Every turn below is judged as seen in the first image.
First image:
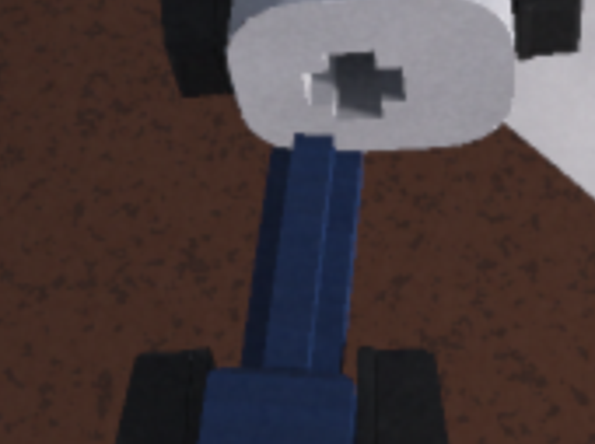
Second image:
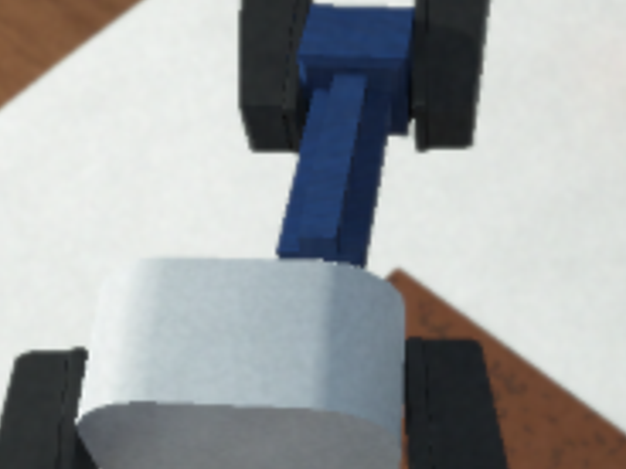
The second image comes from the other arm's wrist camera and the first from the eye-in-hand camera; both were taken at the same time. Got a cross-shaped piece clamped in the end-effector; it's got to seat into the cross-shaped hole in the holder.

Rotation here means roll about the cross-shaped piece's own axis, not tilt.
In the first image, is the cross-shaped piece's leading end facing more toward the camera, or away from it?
away
